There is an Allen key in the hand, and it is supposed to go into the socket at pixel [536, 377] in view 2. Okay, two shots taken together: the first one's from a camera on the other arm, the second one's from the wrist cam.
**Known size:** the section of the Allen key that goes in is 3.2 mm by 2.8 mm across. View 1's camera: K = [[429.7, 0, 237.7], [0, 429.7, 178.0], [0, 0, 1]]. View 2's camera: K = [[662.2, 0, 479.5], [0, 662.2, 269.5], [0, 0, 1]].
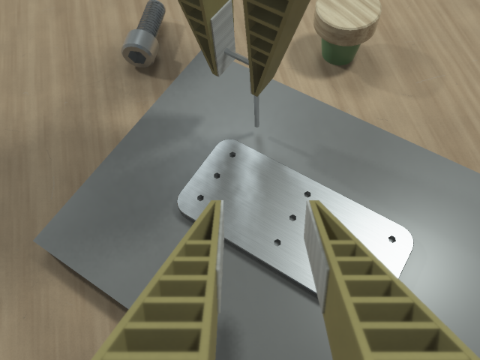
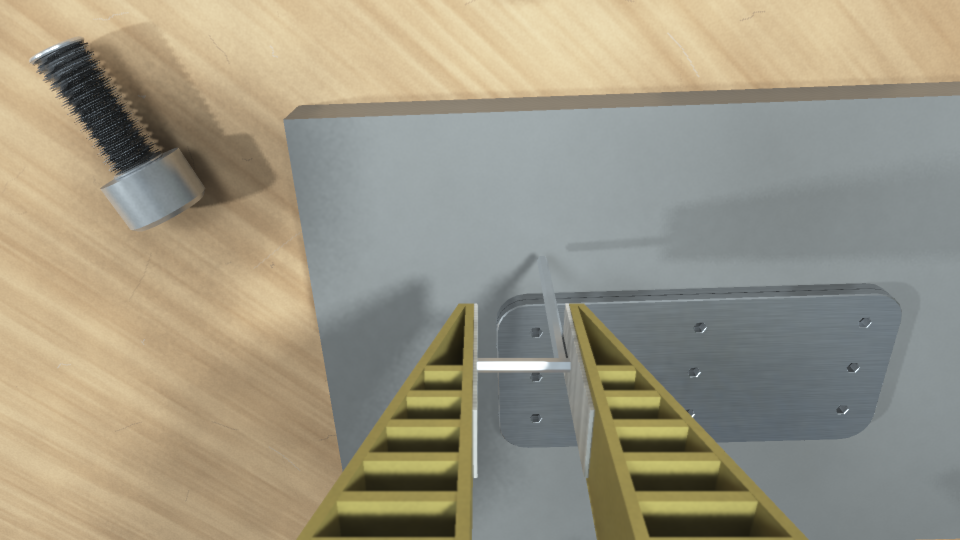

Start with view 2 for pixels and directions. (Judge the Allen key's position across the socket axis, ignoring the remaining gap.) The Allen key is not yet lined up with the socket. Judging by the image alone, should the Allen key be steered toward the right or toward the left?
Toward the left
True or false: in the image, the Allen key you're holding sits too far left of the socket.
False
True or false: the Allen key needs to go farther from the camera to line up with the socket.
True
